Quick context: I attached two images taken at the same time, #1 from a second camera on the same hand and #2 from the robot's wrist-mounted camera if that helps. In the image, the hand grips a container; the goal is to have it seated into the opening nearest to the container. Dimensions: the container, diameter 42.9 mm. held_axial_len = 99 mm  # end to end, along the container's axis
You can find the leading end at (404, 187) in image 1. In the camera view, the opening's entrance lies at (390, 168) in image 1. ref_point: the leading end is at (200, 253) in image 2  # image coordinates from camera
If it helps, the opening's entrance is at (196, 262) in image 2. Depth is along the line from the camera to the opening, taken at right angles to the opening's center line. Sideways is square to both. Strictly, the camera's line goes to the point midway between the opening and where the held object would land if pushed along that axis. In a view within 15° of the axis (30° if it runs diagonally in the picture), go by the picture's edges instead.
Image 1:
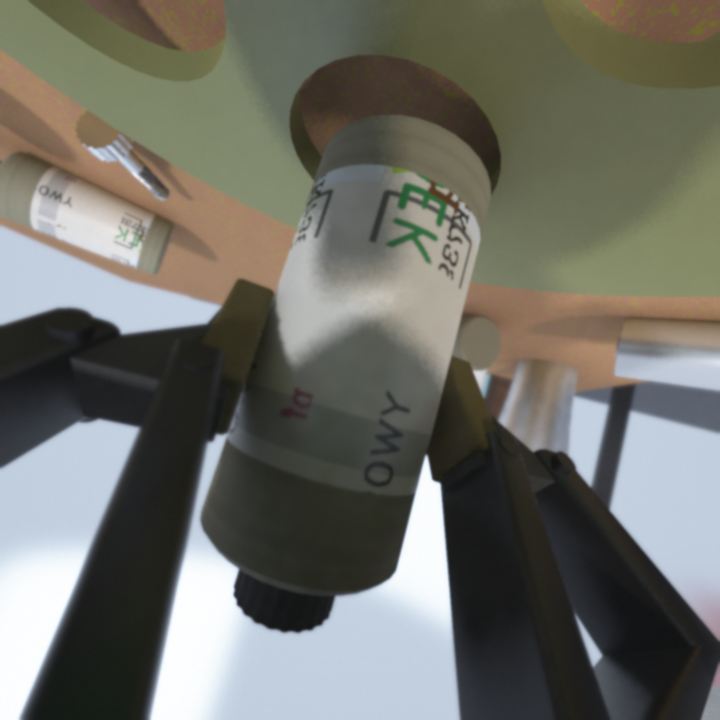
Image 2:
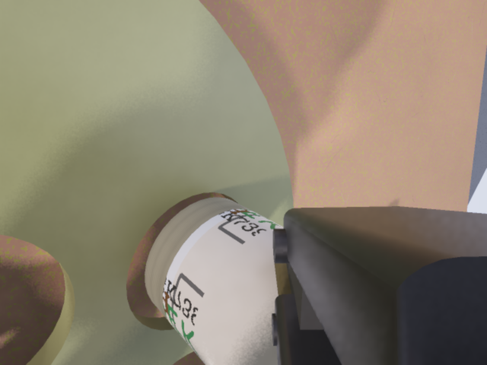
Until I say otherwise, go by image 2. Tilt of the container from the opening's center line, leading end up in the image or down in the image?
Up
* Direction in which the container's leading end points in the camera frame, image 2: [-0.66, -0.30, 0.69]
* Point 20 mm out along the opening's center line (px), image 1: (368, 240)
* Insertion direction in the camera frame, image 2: [-0.69, -0.28, 0.67]
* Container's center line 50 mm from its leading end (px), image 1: (349, 373)
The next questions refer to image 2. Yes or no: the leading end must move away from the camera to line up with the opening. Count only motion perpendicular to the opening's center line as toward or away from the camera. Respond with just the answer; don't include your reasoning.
Yes
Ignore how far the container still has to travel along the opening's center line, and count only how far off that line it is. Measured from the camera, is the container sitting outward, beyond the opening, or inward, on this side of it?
Inward
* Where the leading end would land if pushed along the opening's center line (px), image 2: (195, 250)
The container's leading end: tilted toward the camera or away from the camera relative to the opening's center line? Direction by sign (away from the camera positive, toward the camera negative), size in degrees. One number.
1
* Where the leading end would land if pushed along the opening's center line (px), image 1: (407, 178)
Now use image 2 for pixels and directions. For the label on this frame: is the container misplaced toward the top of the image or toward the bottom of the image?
Top
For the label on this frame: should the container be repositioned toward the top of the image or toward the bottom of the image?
Bottom
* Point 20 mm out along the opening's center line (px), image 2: (234, 290)
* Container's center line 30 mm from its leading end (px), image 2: (260, 301)
